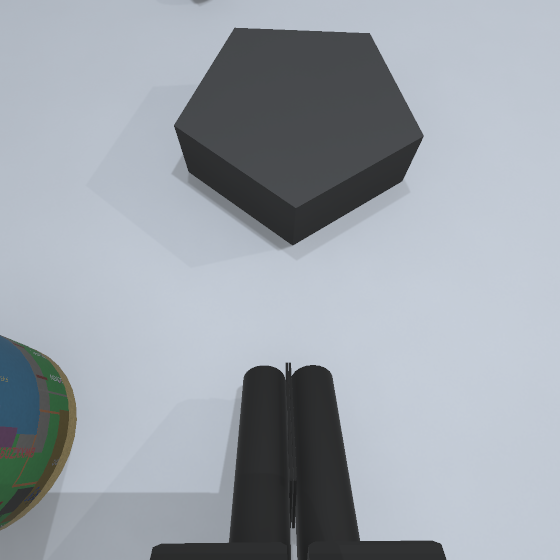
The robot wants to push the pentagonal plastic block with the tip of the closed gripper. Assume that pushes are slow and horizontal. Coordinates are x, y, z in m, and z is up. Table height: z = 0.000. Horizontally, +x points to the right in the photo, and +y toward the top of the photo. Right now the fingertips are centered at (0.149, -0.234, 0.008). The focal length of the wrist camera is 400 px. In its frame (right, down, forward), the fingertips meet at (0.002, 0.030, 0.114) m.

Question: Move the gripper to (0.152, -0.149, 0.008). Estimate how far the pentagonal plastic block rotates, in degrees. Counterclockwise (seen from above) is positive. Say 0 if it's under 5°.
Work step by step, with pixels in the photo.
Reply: The push goes from (287, 386) to (295, 148).
In the photo, it goes mostly up.
The center of mass is at (297, 126). Projected to the push's height, it's at (297, 134).
The push's line passes through the center of mass.
Pushing up, through the center of mass, slides it with almost no turn.
Answer: 0
